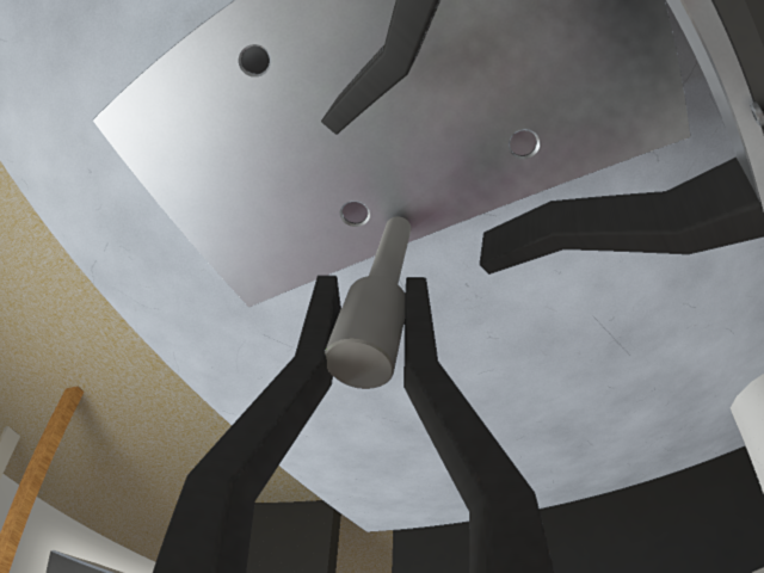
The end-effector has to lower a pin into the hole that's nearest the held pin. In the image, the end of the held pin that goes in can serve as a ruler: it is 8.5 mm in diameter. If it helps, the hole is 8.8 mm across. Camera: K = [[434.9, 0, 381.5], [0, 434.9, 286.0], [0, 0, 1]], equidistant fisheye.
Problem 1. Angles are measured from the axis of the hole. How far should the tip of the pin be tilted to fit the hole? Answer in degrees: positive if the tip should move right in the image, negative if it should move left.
-8°
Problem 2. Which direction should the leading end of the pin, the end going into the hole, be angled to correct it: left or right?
left
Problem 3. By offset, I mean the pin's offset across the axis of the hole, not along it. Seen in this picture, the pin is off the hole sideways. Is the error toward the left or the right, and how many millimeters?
Toward the right, 15 mm
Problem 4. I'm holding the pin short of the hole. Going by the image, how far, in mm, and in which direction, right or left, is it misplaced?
15 mm, right
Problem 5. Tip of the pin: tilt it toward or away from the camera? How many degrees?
Toward, 4°
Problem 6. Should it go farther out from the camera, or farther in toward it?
Farther in toward the camera, 2 mm.
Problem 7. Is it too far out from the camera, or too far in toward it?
Too far out from the camera, 2 mm.
